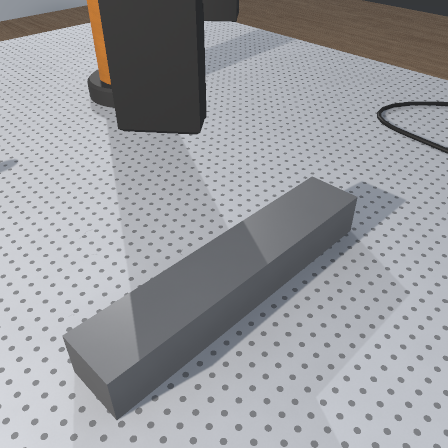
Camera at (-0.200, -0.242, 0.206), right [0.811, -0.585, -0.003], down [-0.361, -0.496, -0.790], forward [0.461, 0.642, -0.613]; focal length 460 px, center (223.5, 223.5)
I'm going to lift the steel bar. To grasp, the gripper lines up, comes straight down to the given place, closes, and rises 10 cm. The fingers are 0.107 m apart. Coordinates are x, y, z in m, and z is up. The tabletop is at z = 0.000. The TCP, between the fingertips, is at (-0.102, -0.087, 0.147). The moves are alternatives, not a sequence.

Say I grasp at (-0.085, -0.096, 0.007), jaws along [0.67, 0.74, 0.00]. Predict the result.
A finger hits the steel bar on the way in.

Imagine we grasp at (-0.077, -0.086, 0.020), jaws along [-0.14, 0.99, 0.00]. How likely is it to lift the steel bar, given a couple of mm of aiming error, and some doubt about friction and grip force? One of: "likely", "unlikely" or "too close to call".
too close to call
